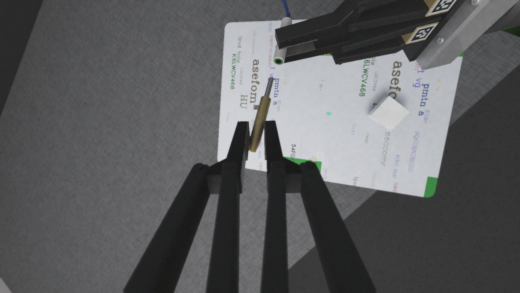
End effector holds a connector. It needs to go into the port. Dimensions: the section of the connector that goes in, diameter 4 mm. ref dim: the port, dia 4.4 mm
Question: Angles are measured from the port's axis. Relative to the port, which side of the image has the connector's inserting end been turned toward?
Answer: Right
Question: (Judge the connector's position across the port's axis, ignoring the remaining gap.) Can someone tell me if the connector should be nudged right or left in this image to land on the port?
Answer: It should be nudged right.
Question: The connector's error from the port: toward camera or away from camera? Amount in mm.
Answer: Away from camera, 4 mm.
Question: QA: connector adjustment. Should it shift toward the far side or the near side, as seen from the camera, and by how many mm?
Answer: Near side, 4 mm
